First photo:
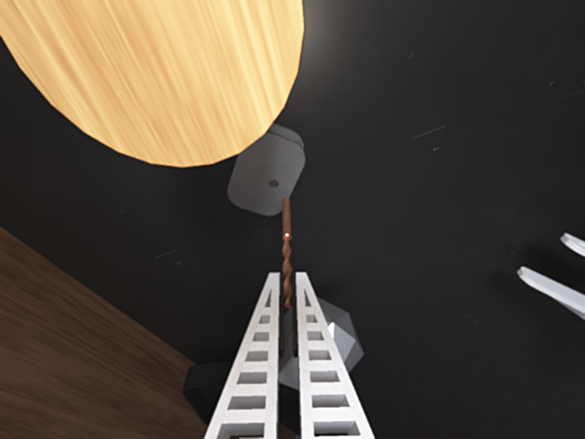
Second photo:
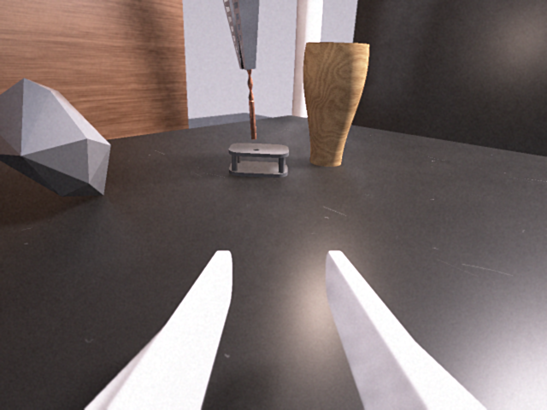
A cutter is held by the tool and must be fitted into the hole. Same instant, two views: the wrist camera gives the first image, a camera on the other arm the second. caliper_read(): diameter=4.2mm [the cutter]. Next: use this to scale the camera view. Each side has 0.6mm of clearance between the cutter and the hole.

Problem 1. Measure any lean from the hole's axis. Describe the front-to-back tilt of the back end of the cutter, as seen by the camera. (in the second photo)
Leaning toward the camera

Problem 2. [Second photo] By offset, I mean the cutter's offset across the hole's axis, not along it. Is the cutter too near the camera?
Yes

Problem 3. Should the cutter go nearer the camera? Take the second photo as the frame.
No

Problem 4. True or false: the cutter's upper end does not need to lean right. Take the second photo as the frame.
false

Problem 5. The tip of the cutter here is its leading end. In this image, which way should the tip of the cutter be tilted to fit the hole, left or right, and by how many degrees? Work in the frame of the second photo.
Left, 4.9 degrees
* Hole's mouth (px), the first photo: (273, 184)
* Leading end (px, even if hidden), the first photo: (286, 200)
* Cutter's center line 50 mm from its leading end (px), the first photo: (287, 270)
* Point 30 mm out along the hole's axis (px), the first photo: (271, 213)
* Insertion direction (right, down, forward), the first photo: [-0.02, -0.58, 0.82]
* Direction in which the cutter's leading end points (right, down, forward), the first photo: [-0.03, -0.65, 0.76]
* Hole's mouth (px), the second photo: (256, 149)
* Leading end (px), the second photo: (253, 139)
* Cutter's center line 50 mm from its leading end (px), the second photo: (249, 73)
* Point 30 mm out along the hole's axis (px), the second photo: (256, 113)
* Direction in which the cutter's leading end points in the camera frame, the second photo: [0.04, 0.91, 0.42]
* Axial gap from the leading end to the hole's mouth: 1.06 cm
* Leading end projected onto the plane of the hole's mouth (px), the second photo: (253, 152)
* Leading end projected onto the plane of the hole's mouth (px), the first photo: (286, 190)
